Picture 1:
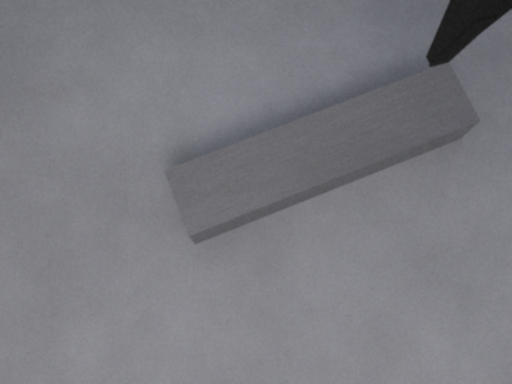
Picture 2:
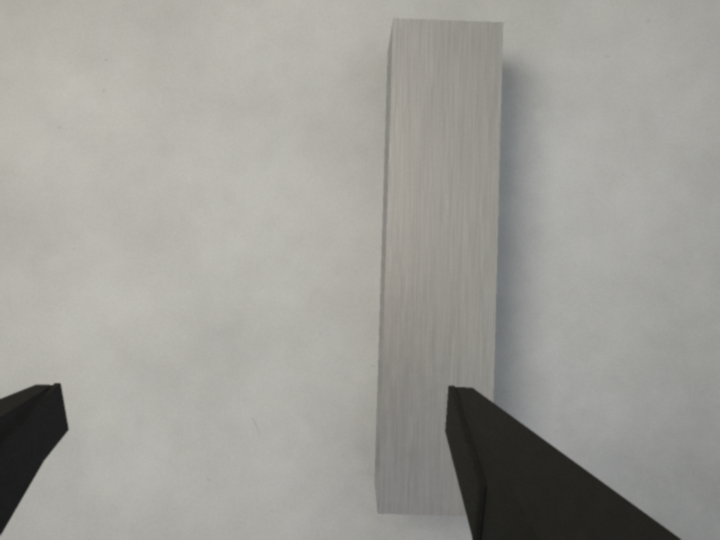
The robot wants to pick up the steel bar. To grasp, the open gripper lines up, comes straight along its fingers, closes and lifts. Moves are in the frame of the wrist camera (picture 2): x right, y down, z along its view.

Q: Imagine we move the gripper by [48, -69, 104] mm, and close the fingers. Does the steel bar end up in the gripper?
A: No

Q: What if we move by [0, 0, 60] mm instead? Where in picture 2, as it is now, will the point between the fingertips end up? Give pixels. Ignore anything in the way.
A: [293, 358]

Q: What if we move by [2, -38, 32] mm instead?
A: [289, 217]

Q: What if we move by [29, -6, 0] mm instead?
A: [412, 374]
